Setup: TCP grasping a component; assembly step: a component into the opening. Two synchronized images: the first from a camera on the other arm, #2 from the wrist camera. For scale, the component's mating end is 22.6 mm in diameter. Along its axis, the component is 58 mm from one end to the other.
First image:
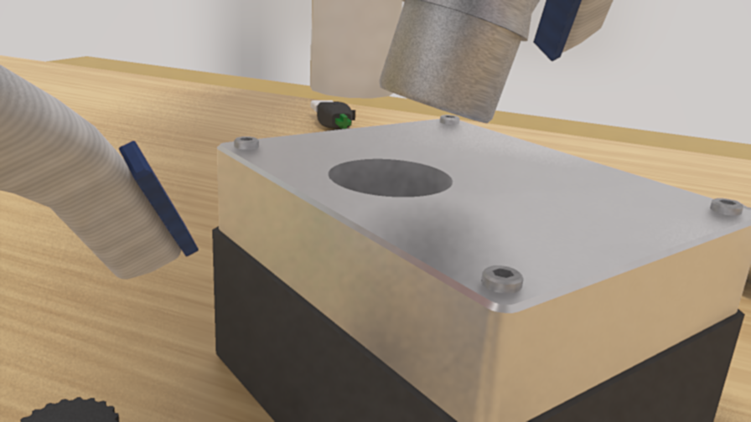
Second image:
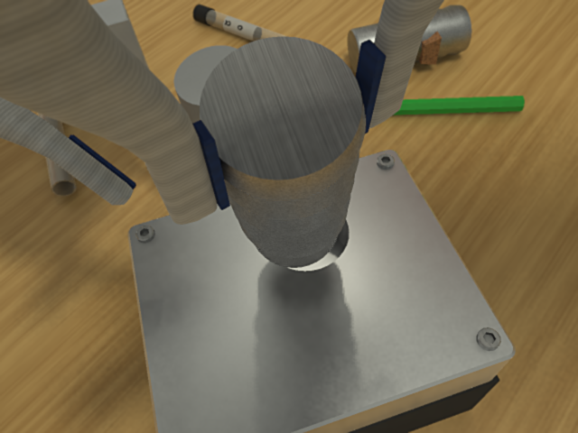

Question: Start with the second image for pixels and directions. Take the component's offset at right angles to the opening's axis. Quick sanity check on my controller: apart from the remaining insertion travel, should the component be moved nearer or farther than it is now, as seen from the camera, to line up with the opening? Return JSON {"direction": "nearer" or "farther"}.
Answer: {"direction": "farther"}

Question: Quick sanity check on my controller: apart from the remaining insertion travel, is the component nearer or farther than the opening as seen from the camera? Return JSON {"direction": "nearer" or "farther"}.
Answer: {"direction": "nearer"}

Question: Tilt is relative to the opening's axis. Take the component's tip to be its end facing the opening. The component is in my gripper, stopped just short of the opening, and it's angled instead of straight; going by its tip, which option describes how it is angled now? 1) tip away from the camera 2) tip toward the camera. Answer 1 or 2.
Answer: 1

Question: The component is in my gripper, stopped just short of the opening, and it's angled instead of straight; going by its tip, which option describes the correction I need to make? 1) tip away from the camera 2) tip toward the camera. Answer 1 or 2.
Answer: 2

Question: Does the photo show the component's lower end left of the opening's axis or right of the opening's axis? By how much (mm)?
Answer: 2.9 mm left

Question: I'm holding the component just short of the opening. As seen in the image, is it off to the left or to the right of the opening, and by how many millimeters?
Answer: To the left, 2.9 mm

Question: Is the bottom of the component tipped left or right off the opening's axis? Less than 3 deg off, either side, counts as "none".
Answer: none
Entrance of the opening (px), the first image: (390, 176)
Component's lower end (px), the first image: (433, 105)
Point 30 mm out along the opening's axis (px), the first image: (401, 18)
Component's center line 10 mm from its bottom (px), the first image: (451, 53)
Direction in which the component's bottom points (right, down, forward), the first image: [-0.31, 0.93, 0.21]
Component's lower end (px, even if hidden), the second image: (294, 225)
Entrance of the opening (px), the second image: (306, 232)
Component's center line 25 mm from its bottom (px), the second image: (290, 189)
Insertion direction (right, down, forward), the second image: [0.08, 0.56, 0.82]
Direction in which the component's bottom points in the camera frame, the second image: [0.05, 0.31, 0.95]
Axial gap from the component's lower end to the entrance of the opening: 14.6 mm
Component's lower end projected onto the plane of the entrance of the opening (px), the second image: (298, 253)
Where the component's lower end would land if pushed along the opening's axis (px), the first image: (426, 178)
